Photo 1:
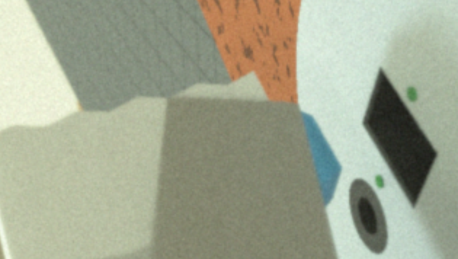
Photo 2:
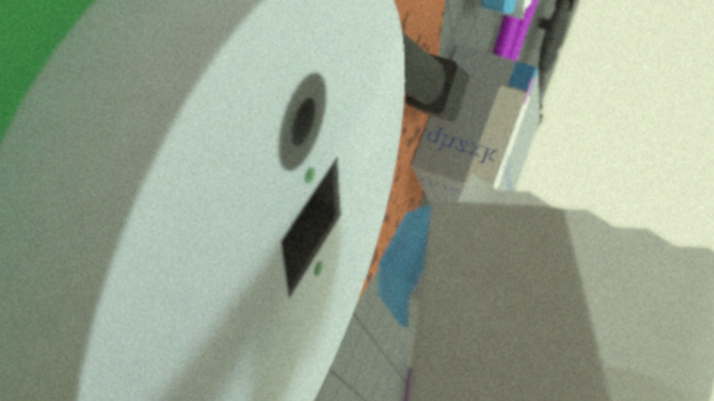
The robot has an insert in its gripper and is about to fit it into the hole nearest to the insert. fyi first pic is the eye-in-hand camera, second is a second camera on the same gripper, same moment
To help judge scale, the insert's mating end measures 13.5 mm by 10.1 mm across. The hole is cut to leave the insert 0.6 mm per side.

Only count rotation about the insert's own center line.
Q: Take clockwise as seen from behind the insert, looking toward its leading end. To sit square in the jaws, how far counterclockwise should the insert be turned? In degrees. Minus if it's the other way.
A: 0
